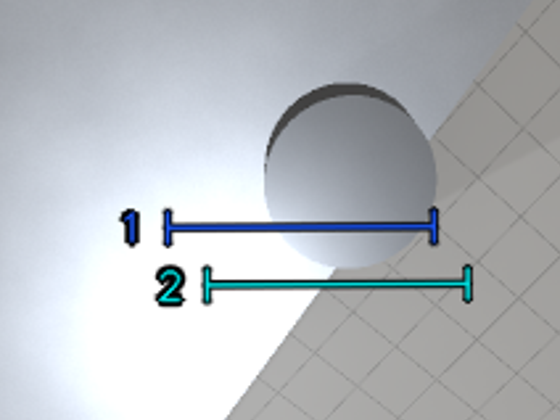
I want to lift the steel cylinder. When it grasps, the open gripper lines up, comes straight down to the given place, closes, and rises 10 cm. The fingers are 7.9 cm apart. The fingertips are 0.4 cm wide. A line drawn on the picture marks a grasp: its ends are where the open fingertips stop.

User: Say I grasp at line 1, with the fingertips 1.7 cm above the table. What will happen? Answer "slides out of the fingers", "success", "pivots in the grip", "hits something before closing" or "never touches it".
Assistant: slides out of the fingers
